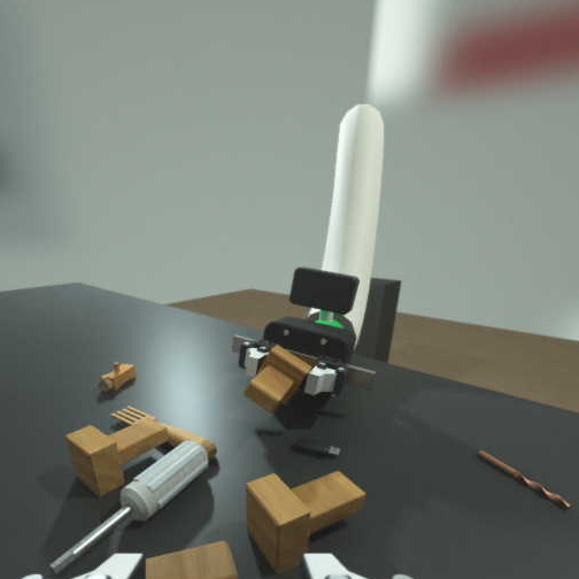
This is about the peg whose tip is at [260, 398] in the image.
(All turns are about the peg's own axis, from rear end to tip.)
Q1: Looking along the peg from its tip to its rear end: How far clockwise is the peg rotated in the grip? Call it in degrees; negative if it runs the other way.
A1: 19.7
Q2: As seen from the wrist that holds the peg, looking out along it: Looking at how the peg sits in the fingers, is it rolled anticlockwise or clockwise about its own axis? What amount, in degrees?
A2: Anticlockwise, 19.7 degrees
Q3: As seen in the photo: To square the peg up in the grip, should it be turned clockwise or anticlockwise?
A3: Anticlockwise
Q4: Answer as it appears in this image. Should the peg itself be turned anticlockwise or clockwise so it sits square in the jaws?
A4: Anticlockwise
